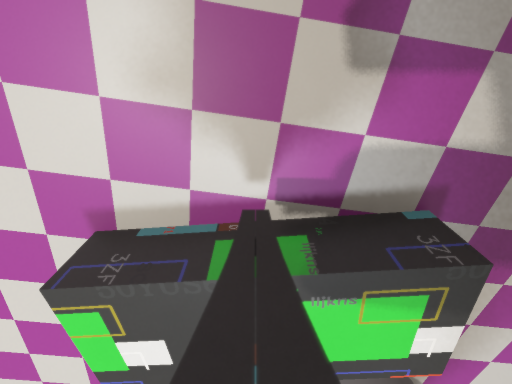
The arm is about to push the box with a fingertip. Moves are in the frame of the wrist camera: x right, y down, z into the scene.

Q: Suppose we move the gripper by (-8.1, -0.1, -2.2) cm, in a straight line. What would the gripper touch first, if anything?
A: Nothing

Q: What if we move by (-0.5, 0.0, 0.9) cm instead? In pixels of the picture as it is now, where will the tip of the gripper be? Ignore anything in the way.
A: (244, 220)

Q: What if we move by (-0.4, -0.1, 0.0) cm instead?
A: (247, 221)
